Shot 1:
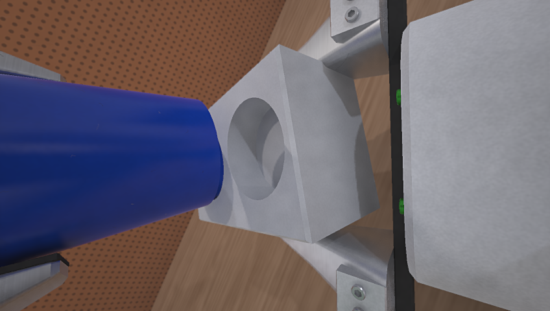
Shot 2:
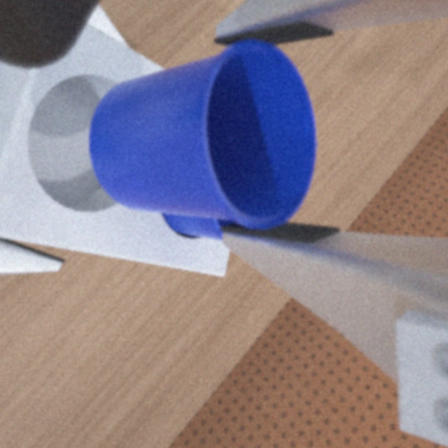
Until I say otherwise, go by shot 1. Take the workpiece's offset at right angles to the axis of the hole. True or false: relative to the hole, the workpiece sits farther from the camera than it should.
True
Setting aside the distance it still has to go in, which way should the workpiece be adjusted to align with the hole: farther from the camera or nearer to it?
Nearer
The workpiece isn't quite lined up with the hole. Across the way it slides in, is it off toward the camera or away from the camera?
away
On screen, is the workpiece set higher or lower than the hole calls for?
lower
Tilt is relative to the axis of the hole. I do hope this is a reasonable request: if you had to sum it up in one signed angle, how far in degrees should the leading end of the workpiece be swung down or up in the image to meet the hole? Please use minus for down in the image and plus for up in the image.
-2°
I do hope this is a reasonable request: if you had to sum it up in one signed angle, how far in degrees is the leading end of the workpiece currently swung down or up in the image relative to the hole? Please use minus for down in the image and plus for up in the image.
+2°
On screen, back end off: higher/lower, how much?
Lower, 2°
